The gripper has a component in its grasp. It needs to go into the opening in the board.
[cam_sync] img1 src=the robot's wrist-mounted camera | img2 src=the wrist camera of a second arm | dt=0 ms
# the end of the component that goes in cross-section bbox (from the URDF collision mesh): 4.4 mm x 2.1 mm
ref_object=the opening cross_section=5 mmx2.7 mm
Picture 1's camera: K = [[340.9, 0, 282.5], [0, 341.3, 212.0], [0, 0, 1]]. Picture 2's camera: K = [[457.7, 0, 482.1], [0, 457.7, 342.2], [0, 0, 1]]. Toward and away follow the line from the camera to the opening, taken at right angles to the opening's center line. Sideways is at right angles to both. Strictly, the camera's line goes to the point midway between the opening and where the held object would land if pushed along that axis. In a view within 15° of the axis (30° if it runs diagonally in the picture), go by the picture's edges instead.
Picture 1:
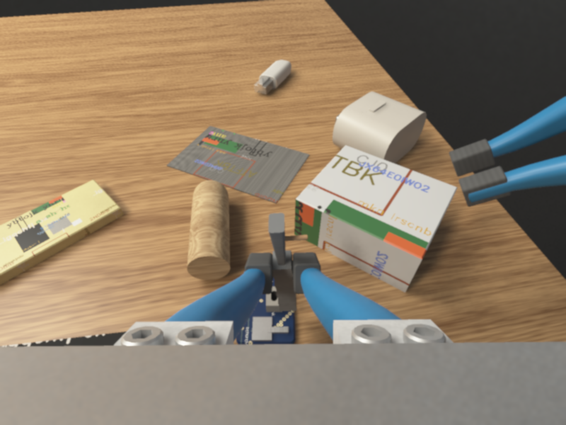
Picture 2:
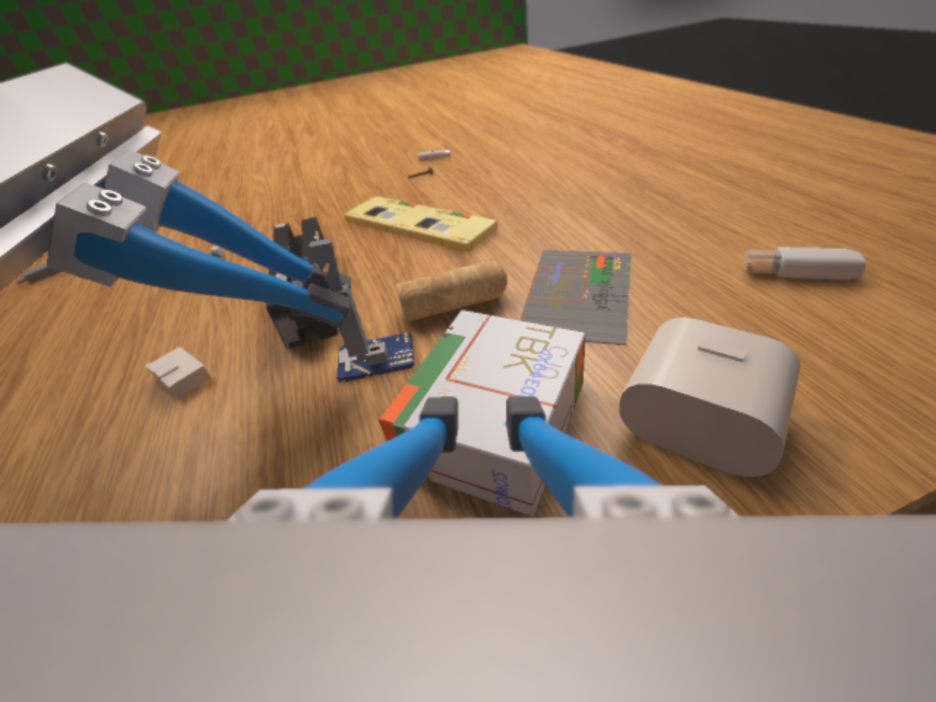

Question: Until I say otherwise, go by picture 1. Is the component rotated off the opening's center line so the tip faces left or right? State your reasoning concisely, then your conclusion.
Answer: Tip at x=288, y=306
50 mm back along its center line: x=279, y=240
If it were straight, that would be at x=289, y=239
The difference has a component of 10.9 px left
At about 2.86 px/mm, that's 10.9 / 2.86 = 3.8 mm
Its back end leans asin(3.8 / 50) = 4° that way, so its tip points right
Answer: Right
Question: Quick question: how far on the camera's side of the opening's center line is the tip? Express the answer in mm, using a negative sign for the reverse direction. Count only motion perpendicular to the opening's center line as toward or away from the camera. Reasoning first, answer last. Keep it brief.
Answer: Picture 1: tip at x=288, y=306, opening at x=274, y=295
Picture 2: tip at x=362, y=360, opening at x=374, y=348
Let g be the gap along the axis, d the offset away from picture 1's camera, and s the offset to the right in picture 1
s ≈ 6.7 mm
In picture 1 it looks -5.2 mm out along the axis: 0.48 g + 0.87 d - 0.04 s = -5.2
In picture 2 it looks -3.2 mm out along the axis: 0.79 g - 0.11 d - 0.6 s = -3.2
Solving: g = 0.2 mm, d = -5.8 mm
Answer: 5.8
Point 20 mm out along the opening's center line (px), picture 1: x=273, y=272
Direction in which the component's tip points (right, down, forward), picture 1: [0.08, 0.67, 0.74]
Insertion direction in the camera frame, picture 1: [0.00, 0.68, 0.74]
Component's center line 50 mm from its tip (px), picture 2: x=328, y=263
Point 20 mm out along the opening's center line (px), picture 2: x=363, y=315
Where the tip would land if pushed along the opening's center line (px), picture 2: x=362, y=360
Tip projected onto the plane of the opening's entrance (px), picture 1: x=288, y=307
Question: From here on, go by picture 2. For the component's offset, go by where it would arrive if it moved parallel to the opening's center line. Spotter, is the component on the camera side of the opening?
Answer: Yes
